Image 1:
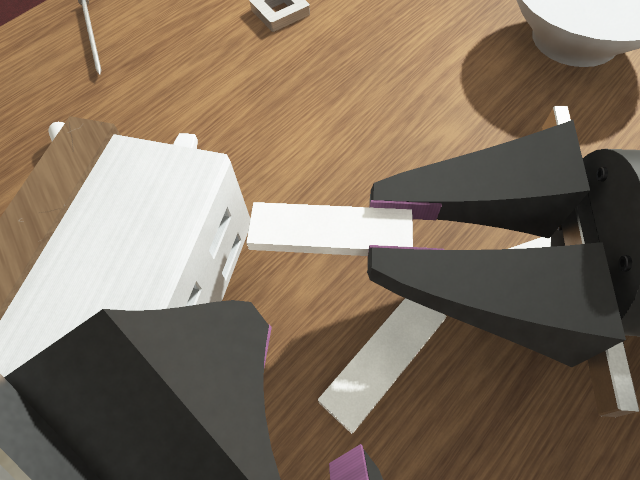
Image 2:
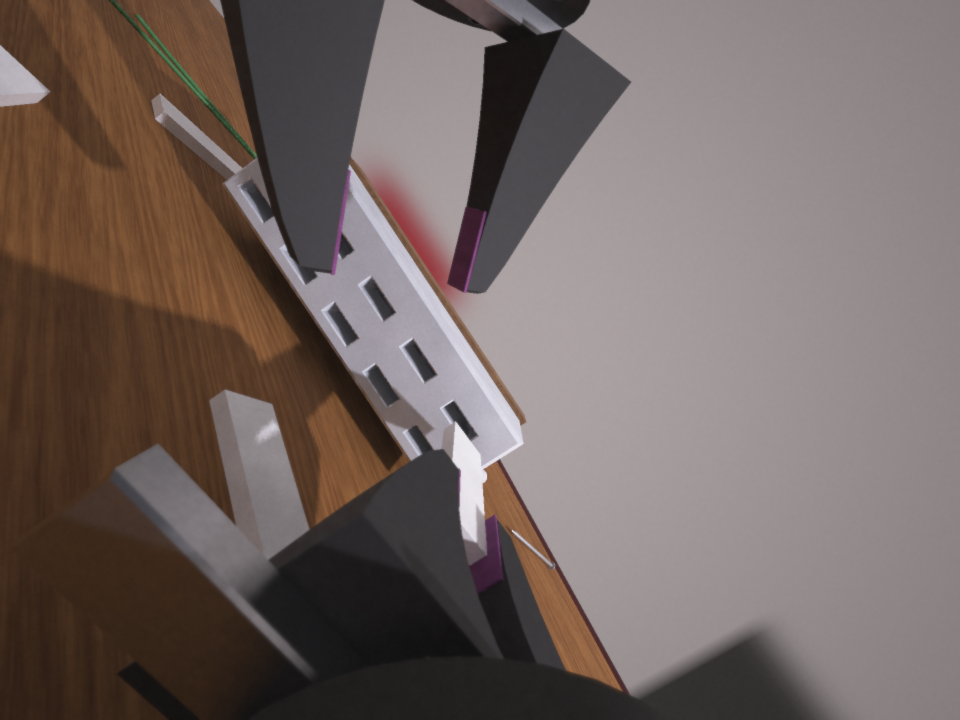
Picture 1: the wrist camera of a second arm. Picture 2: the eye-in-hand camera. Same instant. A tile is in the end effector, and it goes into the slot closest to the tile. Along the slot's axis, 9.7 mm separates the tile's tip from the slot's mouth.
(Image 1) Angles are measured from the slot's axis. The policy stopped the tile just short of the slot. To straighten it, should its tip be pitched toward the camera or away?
Its tip should be pitched away from the camera.
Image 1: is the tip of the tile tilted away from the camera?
no
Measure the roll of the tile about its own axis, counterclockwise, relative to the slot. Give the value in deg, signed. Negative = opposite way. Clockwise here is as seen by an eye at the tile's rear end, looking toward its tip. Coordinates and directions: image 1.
1
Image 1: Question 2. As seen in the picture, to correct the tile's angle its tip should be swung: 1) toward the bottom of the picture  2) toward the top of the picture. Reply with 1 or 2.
2
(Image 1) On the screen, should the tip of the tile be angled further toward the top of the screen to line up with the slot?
Yes
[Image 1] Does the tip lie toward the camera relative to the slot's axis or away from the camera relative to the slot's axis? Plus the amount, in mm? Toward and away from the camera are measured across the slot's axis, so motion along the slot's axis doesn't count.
4.0 mm away
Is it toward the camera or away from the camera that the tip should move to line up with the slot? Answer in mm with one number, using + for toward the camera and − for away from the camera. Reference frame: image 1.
4.0
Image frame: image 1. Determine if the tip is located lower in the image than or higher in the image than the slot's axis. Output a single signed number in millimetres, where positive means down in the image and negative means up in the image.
-4.9
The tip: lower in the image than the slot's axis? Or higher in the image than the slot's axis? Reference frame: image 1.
Higher
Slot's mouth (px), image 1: [220, 232]
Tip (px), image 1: [251, 225]
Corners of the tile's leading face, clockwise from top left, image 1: [253, 202], [255, 210], [248, 249], [246, 242]
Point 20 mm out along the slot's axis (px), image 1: [271, 243]
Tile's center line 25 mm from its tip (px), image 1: [316, 229]
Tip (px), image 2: [462, 441]
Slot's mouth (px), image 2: [459, 422]
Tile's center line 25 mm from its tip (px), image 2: [461, 471]
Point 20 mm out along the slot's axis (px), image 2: [453, 433]
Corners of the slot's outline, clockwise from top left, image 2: [441, 408], [453, 400], [476, 435], [465, 443]
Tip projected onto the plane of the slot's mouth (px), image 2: [464, 435]
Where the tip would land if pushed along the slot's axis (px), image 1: [227, 220]
